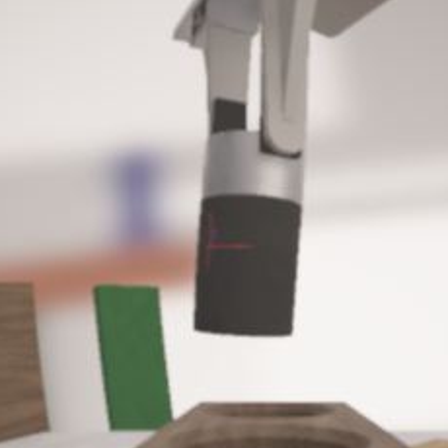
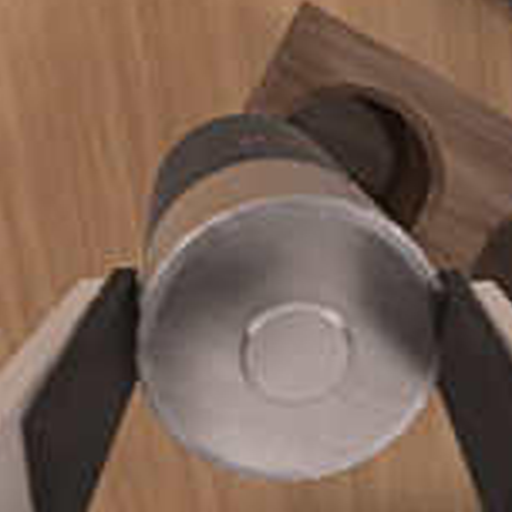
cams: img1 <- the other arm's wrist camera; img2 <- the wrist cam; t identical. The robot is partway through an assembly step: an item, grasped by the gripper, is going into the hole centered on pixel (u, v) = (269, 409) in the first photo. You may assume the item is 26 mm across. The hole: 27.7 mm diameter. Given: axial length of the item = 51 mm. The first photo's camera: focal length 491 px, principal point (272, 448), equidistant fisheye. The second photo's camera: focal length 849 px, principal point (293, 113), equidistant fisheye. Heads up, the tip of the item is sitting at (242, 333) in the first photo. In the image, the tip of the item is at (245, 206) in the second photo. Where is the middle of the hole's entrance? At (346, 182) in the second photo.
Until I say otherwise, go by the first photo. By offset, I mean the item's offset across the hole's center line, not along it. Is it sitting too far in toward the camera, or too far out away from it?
Too far out away from it
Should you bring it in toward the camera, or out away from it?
In toward the camera
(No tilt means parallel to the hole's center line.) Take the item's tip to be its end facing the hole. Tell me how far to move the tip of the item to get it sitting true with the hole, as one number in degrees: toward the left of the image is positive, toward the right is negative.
-4°
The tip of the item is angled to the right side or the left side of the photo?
It is angled to the left side.
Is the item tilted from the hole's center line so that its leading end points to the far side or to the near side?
Far side
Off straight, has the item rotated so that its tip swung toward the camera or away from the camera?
Away from the camera
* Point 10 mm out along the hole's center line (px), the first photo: (269, 366)
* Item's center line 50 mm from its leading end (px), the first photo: (256, 145)
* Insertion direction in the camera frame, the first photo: [0.00, 0.98, 0.19]
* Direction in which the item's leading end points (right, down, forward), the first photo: [-0.07, 0.95, 0.30]
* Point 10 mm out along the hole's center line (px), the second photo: (351, 197)
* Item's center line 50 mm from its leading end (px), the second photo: (295, 350)
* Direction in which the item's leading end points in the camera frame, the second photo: [-0.14, -0.13, 0.98]
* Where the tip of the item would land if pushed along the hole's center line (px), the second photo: (250, 178)
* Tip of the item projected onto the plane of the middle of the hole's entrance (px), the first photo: (243, 403)
